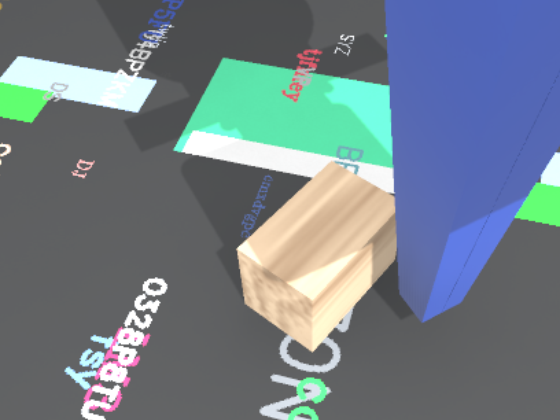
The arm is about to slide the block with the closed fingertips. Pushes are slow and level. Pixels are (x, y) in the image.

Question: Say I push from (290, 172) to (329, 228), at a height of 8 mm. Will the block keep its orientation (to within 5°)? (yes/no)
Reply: no
